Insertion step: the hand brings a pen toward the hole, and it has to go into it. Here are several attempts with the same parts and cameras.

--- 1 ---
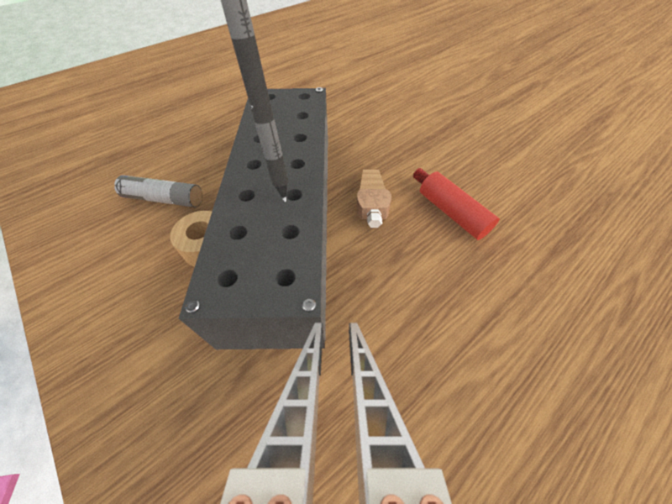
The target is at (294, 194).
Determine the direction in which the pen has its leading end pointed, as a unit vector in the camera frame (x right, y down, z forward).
[0.08, 0.68, 0.73]

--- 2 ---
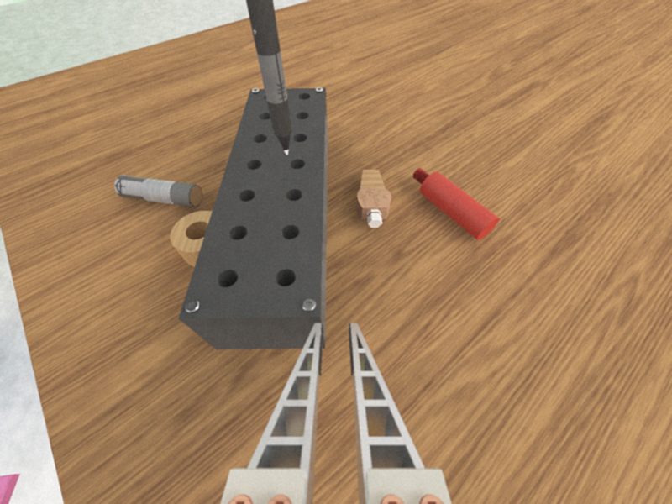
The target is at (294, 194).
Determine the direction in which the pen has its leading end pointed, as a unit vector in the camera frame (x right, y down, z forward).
[0.01, 0.57, 0.82]

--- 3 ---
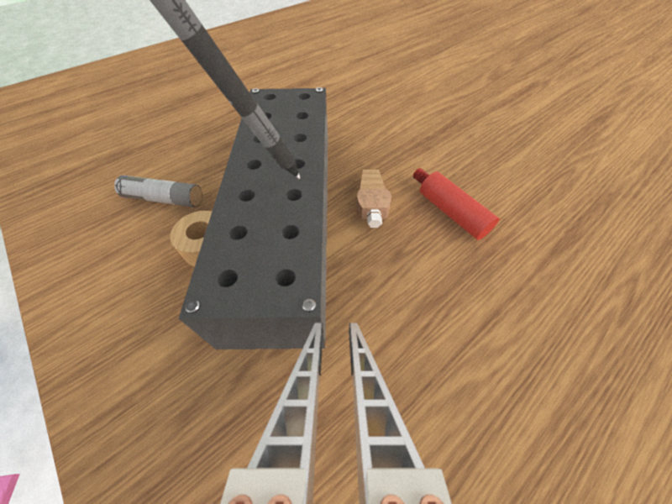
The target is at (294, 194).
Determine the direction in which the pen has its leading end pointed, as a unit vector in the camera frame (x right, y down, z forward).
[0.36, 0.42, 0.83]

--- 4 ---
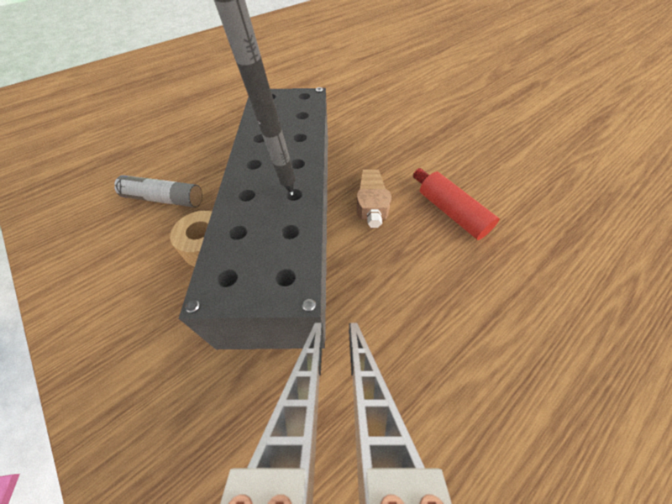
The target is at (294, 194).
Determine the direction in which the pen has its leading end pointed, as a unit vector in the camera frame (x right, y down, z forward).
[0.06, 0.44, 0.90]

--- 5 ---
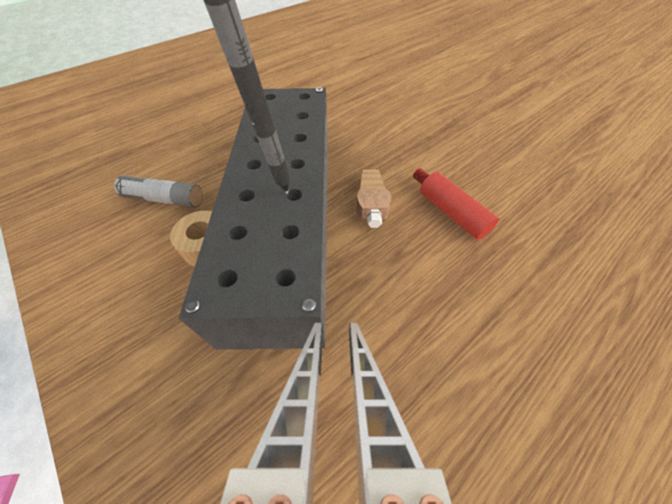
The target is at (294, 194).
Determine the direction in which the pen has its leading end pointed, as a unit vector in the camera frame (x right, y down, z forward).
[0.06, 0.42, 0.91]

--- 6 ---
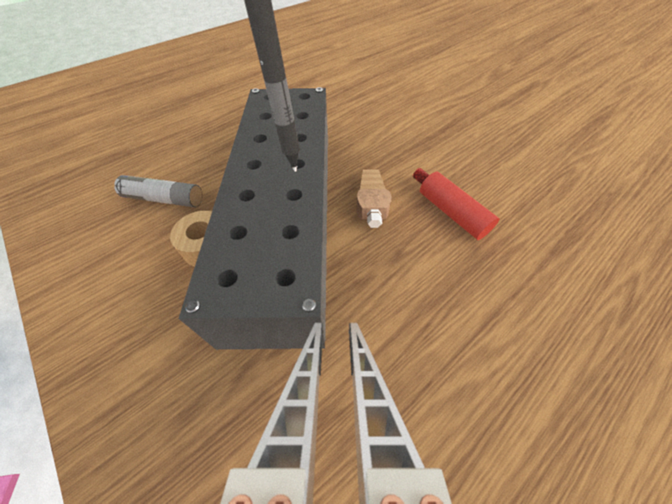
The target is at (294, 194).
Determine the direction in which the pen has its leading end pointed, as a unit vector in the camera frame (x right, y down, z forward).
[0.07, 0.58, 0.81]

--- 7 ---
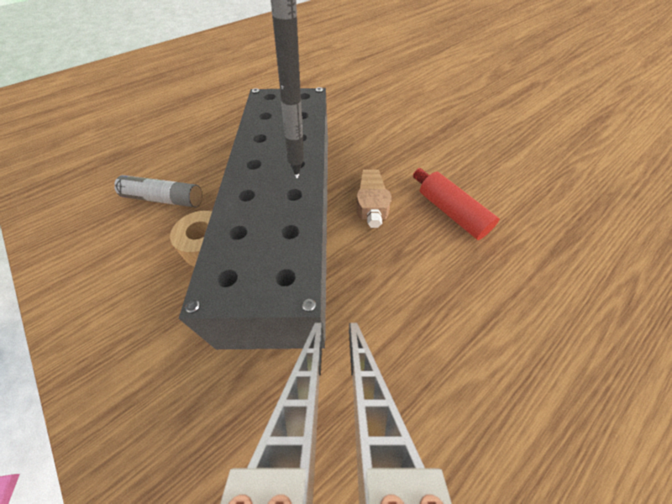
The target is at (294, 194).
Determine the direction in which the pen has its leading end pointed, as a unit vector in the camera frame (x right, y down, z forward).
[-0.05, 0.55, 0.83]

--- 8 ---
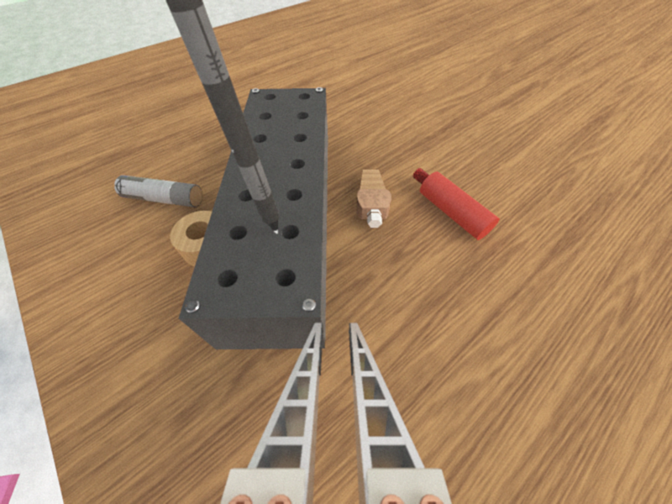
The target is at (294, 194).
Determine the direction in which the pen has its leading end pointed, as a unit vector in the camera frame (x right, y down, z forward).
[0.09, 0.58, 0.81]
